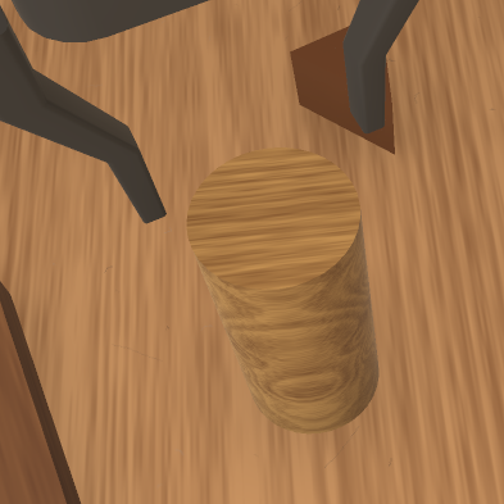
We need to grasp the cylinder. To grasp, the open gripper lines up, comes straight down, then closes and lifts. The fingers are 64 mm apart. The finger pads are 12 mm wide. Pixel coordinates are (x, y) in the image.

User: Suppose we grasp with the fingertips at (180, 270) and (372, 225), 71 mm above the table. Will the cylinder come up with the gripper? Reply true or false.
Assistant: true
